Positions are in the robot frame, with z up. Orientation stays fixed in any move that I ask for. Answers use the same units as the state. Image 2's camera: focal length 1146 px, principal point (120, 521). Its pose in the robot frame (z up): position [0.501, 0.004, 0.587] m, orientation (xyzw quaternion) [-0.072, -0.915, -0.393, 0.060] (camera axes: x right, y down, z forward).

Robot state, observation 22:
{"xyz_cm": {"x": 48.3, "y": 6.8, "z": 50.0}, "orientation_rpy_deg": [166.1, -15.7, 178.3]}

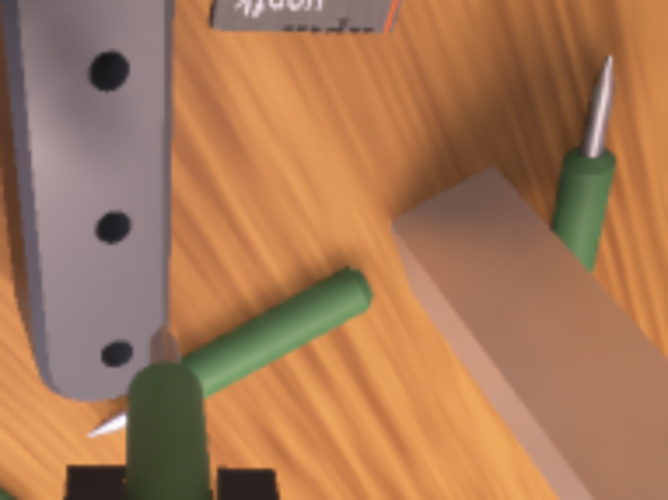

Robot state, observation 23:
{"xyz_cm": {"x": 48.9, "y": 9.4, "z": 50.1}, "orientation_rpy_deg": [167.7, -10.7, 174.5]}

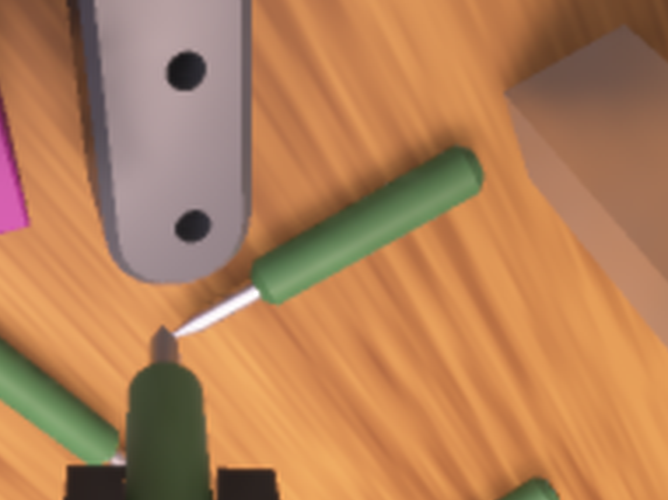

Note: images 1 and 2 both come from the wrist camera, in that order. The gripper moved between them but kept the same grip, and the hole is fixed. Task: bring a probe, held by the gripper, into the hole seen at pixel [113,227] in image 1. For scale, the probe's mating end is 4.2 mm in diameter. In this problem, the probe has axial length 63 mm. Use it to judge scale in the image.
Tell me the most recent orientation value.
[167.7, -10.7, 174.5]
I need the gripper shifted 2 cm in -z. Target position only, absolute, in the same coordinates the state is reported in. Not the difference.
{"x": 48.9, "y": 9.4, "z": 48.1}
